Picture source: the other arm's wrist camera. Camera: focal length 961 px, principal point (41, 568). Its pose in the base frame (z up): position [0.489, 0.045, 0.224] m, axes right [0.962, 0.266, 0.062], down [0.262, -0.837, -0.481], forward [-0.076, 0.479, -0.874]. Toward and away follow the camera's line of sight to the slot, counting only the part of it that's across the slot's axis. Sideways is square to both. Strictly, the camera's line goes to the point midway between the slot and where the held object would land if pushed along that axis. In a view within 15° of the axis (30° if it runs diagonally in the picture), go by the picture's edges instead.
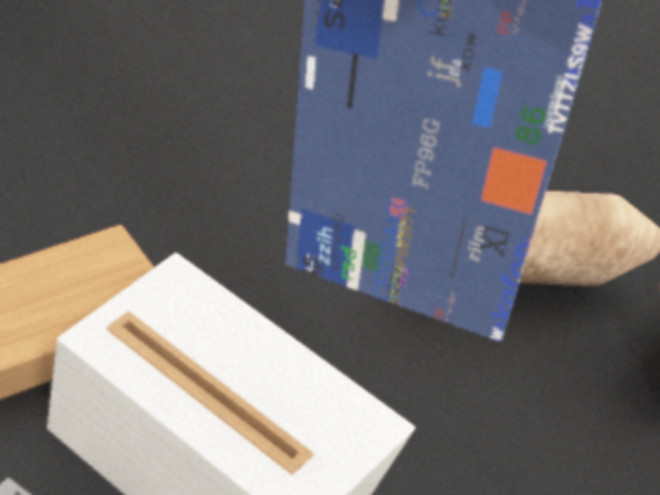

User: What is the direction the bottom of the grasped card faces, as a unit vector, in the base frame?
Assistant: [0.23, -0.11, -0.97]
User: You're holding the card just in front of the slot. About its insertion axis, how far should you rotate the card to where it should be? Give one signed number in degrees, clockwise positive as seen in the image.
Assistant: +3°
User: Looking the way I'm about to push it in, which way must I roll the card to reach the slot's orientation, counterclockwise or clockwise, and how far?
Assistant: Clockwise, 3°.
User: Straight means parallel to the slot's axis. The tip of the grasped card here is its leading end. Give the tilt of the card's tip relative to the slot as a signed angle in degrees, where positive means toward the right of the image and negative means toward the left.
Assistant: +14°
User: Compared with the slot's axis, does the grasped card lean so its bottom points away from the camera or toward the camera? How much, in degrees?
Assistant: toward, 4 degrees
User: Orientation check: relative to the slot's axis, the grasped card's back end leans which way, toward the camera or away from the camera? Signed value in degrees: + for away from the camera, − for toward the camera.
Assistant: 4
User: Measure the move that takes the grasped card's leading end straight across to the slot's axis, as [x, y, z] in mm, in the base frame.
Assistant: [-33.8, -15.6, 0.0]
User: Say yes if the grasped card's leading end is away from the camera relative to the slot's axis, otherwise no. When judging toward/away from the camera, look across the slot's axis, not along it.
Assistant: yes
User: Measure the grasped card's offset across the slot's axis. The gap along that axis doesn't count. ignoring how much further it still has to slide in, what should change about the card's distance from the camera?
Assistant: make it closer
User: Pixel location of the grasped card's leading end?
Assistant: (387, 300)
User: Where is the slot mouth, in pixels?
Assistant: (207, 386)
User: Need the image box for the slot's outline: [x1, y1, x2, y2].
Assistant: [121, 319, 300, 458]
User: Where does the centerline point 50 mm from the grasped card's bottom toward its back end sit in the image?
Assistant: (425, 80)
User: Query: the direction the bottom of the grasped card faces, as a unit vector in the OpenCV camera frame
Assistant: [0.13, 0.62, 0.78]
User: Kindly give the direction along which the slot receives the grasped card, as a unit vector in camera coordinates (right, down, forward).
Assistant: [-0.06, 0.48, 0.87]
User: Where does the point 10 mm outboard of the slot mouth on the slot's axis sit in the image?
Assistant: (216, 359)
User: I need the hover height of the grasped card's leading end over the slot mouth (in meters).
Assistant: 0.026 m
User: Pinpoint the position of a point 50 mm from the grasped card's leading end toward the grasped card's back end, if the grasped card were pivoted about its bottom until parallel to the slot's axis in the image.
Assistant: (489, 103)
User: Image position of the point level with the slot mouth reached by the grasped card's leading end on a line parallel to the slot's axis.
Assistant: (349, 373)
